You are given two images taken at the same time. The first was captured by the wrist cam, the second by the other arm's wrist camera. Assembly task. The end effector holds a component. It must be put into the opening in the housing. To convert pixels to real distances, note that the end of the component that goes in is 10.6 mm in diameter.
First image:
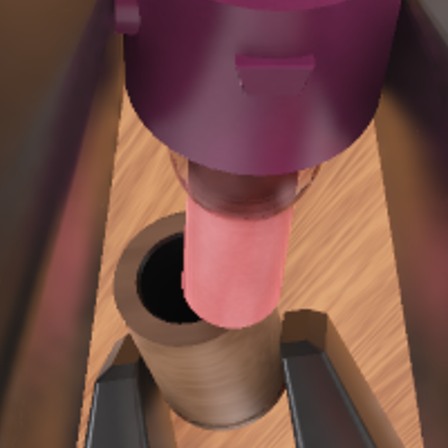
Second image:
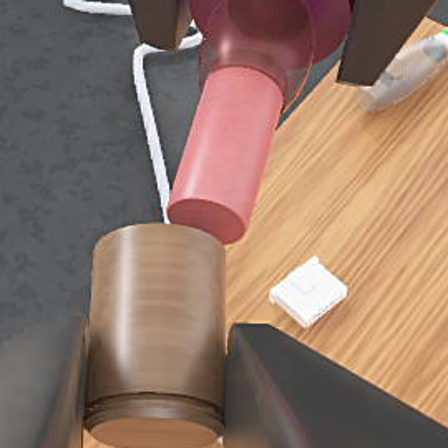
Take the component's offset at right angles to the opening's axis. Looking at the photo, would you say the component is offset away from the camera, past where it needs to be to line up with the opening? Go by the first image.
No
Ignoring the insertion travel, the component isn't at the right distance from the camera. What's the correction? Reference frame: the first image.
Move it farther from the camera.
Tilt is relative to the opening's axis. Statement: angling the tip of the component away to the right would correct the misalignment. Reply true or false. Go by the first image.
true
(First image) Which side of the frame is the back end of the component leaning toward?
Right
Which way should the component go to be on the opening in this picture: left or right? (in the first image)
left
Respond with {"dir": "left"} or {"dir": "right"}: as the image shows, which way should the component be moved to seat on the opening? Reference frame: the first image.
{"dir": "left"}
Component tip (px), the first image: (231, 286)
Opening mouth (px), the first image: (186, 276)
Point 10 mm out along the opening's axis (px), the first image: (167, 230)
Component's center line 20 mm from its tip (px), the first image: (242, 174)
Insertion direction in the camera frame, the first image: [0.19, 0.62, 0.76]
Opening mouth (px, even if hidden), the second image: (159, 255)
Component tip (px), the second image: (205, 222)
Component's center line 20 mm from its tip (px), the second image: (242, 97)
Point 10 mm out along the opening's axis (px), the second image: (162, 186)
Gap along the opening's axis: 3.0 mm
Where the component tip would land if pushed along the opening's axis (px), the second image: (205, 244)
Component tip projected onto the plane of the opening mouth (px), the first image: (236, 299)
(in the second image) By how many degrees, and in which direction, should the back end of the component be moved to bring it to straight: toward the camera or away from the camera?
4°, toward the camera
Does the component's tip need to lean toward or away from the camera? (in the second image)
It needs to lean away from the camera.
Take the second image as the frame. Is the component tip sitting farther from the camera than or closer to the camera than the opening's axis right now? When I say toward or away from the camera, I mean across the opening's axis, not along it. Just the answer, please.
Closer
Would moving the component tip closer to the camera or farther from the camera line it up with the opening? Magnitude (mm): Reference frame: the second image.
3.3 mm farther
